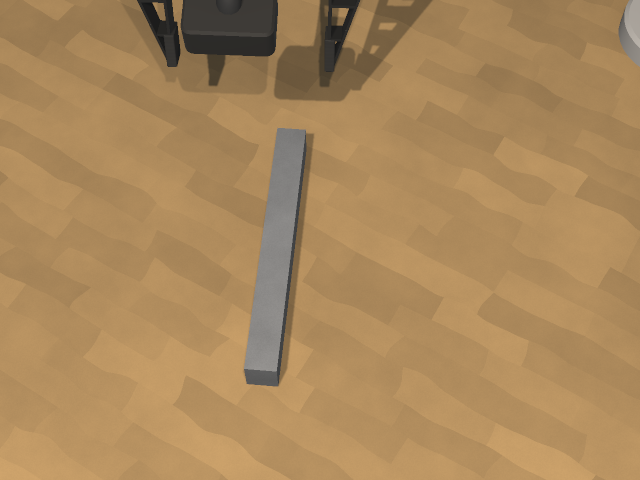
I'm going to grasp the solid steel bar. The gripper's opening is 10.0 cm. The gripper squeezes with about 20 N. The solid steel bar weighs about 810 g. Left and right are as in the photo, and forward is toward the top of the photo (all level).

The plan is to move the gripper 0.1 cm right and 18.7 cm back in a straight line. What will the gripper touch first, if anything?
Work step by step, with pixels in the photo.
Path of the gripper's tip: [251, 62] to [241, 307]
Height above the table: 8.7 cm to 8.7 cm
Nothing is in the way.
Answer: Nothing
